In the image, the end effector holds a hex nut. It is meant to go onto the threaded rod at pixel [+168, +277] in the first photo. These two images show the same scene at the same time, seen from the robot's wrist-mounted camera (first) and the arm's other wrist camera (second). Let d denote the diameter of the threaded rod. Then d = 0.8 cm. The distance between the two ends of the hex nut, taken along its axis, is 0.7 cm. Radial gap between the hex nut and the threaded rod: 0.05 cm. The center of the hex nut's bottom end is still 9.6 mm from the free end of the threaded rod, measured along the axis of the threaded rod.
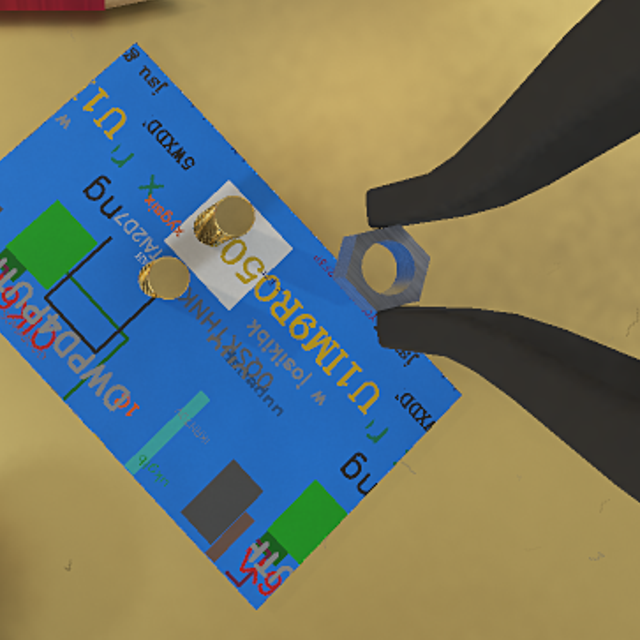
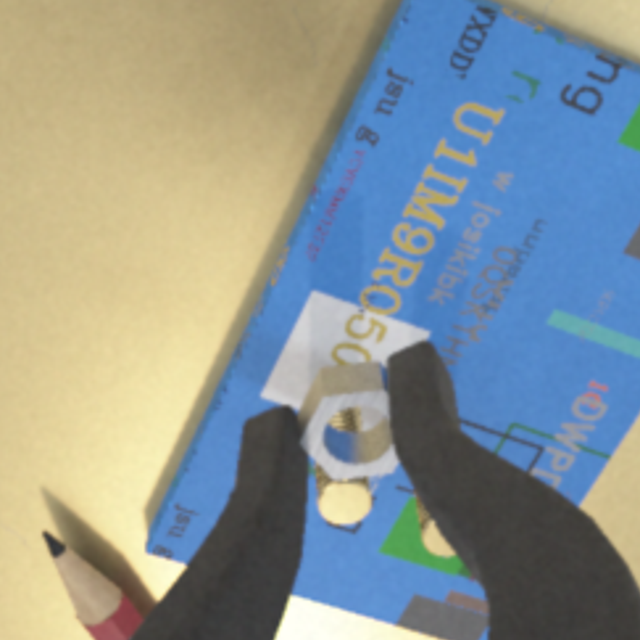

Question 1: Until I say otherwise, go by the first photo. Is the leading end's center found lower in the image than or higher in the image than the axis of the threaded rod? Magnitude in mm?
Higher, 1.5 mm
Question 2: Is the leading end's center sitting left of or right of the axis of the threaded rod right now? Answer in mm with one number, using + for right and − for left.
34.2
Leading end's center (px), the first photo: [372, 268]
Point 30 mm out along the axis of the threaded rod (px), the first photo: [190, 275]
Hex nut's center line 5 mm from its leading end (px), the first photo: [383, 267]
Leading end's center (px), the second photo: [354, 404]
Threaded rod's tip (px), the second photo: [448, 537]
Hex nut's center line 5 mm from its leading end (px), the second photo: [357, 427]
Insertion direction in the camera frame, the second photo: [-0.07, -0.49, 0.87]
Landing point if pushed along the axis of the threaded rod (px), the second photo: [349, 362]
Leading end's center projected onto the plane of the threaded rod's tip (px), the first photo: [351, 269]
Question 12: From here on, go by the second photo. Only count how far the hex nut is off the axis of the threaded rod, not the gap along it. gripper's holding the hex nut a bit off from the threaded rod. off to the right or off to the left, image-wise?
to the left
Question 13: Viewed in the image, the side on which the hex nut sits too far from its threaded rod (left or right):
Left
